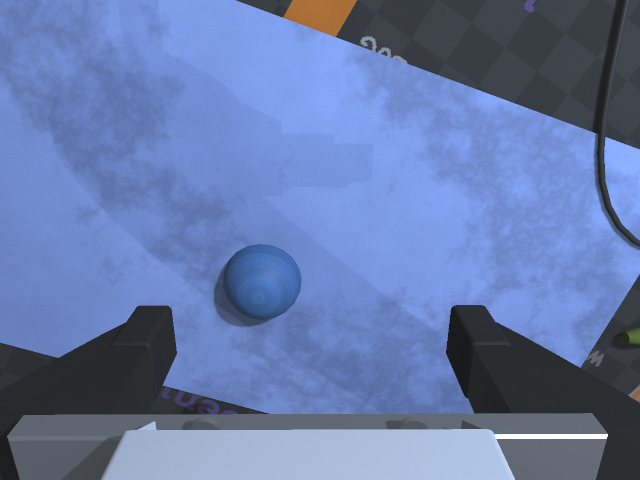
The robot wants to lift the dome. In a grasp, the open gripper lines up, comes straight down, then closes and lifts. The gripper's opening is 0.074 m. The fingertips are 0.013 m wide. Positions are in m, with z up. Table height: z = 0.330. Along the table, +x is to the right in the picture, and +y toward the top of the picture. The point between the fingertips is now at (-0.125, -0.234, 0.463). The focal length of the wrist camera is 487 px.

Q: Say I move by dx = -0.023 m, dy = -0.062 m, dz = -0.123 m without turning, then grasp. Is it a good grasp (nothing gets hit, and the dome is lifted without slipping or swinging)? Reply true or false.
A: false

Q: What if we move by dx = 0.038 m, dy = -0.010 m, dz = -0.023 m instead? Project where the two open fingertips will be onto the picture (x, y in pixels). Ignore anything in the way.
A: (314, 320) and (542, 320)

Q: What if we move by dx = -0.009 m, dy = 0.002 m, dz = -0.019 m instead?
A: (161, 292) and (403, 292)

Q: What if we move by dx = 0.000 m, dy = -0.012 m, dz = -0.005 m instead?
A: (184, 355) and (439, 355)

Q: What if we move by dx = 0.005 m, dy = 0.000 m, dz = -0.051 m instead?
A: (224, 257) and (425, 257)

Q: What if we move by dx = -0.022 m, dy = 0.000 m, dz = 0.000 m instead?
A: (94, 331) and (368, 330)

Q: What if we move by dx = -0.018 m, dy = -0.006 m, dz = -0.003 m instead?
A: (114, 344) and (377, 343)

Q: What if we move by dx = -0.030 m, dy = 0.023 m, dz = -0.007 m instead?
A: (58, 243) and (335, 243)
